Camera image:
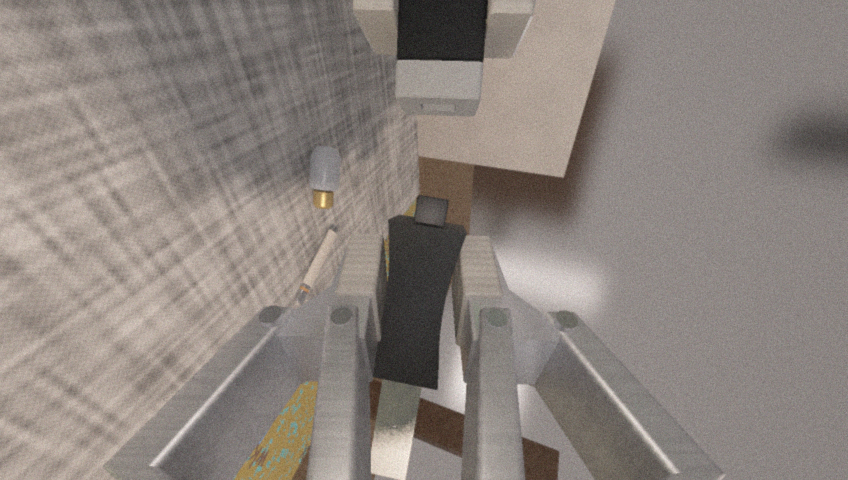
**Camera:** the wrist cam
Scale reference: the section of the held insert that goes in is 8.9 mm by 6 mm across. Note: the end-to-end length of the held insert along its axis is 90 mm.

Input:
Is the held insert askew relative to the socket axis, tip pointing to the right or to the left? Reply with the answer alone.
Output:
right
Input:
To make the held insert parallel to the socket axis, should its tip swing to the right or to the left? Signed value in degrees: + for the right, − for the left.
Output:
-6
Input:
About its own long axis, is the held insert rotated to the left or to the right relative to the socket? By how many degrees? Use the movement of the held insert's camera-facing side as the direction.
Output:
0°
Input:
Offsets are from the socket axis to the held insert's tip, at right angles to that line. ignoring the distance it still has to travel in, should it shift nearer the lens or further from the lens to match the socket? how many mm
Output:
nearer the lens, 1.7 mm
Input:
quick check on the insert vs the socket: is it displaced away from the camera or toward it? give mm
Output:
away from the camera, 1.7 mm
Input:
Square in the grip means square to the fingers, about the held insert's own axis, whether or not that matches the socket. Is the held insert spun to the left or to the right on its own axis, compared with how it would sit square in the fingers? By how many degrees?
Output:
left, 5°
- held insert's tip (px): (433, 197)
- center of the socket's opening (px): (438, 107)
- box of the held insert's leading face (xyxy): [418, 194, 448, 200]
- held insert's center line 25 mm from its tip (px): (419, 280)
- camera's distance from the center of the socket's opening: 9.4 cm
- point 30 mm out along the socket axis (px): (432, 218)
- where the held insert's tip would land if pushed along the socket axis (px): (438, 109)
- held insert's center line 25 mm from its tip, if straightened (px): (429, 282)
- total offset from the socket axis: 1.7 mm
